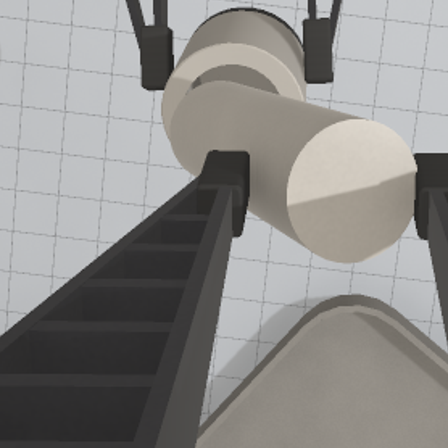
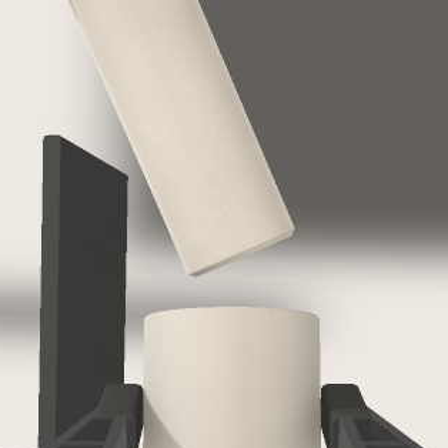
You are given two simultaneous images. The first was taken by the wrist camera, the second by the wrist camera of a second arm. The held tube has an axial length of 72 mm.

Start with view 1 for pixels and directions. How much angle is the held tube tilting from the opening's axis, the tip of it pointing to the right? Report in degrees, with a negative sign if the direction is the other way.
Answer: -19
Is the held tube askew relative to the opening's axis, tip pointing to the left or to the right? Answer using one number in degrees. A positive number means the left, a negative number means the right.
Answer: 19
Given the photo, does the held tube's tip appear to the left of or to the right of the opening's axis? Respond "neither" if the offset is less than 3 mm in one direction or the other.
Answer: neither
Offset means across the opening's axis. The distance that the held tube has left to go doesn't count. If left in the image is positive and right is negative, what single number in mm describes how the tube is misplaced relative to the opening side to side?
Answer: +2.1 mm
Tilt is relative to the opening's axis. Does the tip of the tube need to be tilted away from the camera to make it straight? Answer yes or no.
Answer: no
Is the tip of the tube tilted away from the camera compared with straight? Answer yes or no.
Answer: yes
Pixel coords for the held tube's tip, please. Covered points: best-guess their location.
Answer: (218, 130)
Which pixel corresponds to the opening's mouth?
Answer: (233, 112)
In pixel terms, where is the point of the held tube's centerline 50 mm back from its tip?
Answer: (301, 167)
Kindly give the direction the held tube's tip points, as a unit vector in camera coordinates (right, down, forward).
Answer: [-0.41, -0.08, 0.91]
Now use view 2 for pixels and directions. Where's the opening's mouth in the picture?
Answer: (231, 318)
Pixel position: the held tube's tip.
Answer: (243, 256)
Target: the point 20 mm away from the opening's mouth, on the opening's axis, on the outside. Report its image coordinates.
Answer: (231, 215)
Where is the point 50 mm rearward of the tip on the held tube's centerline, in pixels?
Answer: (137, 11)
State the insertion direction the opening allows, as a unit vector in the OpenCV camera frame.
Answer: [0.00, 1.00, -0.10]
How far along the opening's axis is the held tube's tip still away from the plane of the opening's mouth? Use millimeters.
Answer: 11.9 mm
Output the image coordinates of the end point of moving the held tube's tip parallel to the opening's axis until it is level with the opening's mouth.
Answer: (243, 317)
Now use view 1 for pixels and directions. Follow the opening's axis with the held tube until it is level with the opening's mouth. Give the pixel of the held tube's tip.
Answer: (223, 112)
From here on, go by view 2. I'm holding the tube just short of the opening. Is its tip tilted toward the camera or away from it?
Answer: Away from the camera.
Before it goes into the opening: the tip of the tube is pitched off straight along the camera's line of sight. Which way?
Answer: Away from the lens
